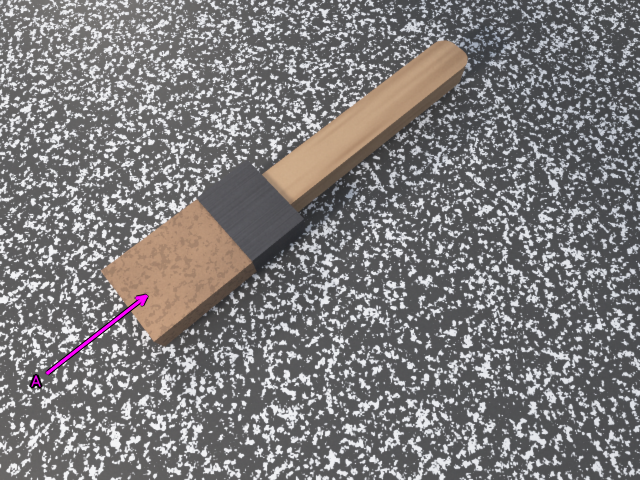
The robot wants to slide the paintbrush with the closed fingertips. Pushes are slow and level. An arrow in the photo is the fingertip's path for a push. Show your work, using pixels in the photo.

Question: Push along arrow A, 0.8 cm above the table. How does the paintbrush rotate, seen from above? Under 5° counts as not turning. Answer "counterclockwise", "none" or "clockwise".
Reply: Center of mass: (285, 189)
Path: (47, 372) to (145, 296)
The line of the push goes through the center of mass.
That leaves almost no lever to turn it.
Answer: none
